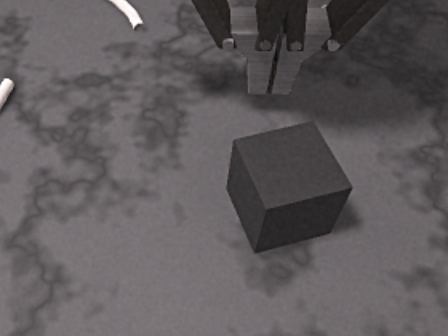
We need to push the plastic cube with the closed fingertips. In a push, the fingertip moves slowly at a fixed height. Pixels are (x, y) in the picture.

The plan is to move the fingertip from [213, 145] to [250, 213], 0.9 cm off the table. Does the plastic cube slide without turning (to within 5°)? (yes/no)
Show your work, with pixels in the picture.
In the picture, it goes mostly down.
The center of mass is at [283, 188]. Projected to the push's height, it's at [280, 198].
The push's line passes left of the center of mass.
Pushing down, left of the center of mass, turns it counterclockwise.
Answer: no
